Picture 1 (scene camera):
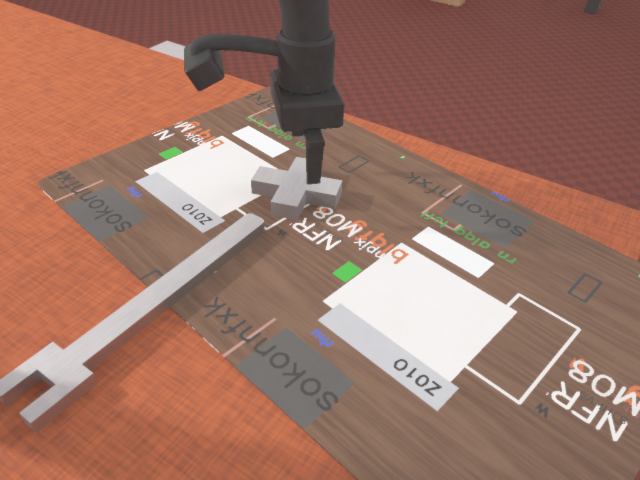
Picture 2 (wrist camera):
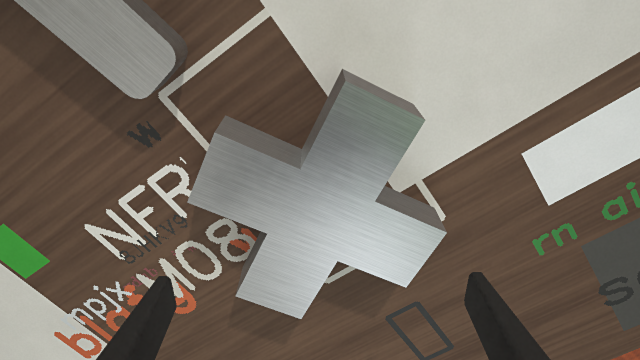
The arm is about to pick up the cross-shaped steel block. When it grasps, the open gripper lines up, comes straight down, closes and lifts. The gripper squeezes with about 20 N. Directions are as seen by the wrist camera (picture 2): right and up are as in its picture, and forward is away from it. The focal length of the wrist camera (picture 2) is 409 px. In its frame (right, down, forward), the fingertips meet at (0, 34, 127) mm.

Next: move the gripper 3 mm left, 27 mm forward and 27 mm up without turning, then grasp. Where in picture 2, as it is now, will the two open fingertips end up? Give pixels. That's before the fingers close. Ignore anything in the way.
(192, 201) and (433, 198)

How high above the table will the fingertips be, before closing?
10 mm

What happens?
It's held firmly, and lifts cleanly.
